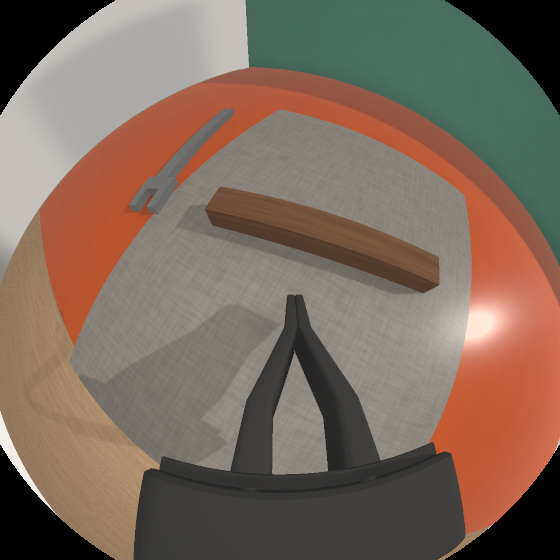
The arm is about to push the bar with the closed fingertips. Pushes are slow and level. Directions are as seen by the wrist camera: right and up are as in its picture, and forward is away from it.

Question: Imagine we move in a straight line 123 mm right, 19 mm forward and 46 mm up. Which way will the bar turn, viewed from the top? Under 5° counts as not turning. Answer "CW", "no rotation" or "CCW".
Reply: CCW
